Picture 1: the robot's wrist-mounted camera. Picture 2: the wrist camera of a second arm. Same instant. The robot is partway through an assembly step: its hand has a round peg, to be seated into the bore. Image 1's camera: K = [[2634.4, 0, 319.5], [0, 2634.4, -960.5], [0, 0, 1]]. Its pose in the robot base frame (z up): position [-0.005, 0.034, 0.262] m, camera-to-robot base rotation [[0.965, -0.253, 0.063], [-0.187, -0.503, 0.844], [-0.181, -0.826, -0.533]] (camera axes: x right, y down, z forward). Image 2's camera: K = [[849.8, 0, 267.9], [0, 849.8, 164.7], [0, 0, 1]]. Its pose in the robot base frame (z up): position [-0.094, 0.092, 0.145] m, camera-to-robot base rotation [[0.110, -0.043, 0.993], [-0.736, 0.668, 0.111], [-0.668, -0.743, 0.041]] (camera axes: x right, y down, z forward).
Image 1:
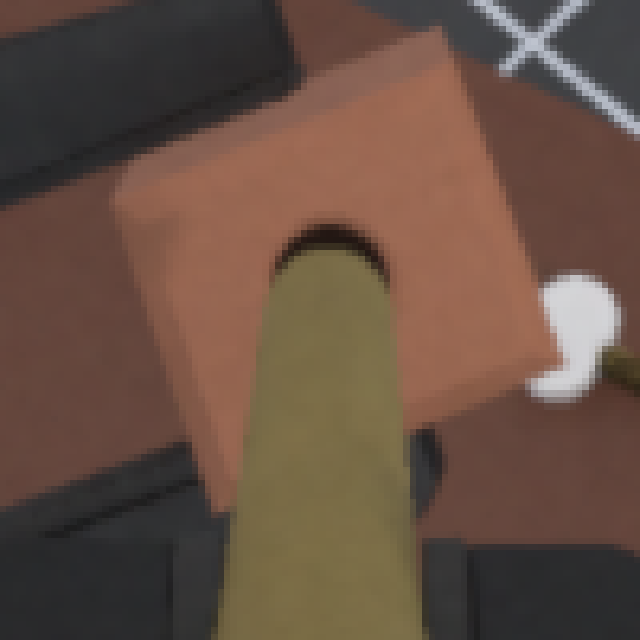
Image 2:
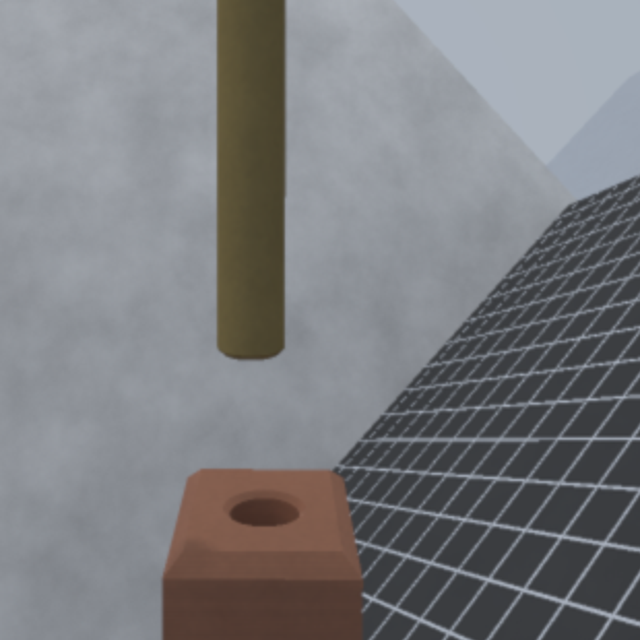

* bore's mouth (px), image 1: [330, 291]
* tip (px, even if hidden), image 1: [328, 316]
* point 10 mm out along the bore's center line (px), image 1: [329, 326]
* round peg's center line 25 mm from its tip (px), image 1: [325, 433]
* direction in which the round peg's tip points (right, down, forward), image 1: [0.01, 0.27, 0.96]
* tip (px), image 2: [251, 353]
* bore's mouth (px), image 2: [264, 507]
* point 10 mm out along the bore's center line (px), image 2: [264, 406]
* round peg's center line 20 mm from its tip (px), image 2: [251, 148]
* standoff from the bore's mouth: 15 mm
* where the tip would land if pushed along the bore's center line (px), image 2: [250, 505]
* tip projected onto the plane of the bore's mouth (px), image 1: [329, 264]
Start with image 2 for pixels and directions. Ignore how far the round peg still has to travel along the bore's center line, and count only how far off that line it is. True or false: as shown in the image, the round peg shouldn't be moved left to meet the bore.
True
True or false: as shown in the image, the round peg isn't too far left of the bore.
False
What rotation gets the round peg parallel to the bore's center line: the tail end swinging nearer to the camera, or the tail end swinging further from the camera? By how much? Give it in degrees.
0°
